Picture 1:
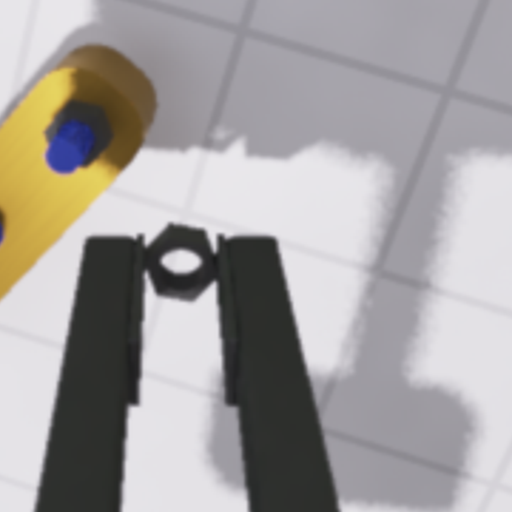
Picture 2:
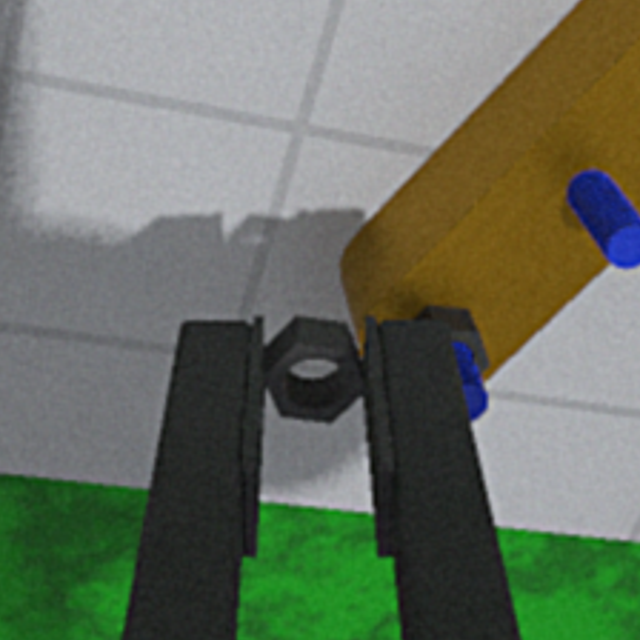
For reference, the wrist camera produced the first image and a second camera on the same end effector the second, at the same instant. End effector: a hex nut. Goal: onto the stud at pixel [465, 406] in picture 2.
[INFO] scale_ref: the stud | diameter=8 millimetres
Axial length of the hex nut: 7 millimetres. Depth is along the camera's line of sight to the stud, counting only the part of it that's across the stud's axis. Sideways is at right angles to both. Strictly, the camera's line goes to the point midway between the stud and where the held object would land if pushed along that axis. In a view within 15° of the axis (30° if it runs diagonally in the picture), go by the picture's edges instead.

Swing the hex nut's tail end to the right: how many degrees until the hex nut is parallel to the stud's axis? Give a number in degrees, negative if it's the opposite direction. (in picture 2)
5

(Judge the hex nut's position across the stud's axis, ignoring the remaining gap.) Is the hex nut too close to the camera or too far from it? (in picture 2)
Too close
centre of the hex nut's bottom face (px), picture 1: [181, 252]
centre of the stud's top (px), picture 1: [62, 158]
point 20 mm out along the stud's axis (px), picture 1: [33, 201]
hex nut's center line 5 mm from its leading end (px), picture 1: [181, 266]
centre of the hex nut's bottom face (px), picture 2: [312, 353]
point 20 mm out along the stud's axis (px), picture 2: [503, 504]
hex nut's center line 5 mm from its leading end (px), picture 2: [314, 376]
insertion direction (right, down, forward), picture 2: [-0.12, -0.41, 0.91]
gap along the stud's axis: 0.0051 m
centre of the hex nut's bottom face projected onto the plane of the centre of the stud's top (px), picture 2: [308, 331]
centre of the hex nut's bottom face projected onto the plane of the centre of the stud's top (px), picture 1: [184, 240]

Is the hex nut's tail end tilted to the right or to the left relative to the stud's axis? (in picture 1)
right

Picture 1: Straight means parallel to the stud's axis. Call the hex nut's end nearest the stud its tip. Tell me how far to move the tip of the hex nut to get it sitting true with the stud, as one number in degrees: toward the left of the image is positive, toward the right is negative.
-5°

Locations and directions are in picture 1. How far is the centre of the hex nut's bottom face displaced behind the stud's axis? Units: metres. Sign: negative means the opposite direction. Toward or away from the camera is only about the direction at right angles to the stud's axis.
0.0065

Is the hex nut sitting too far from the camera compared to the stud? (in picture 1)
Yes
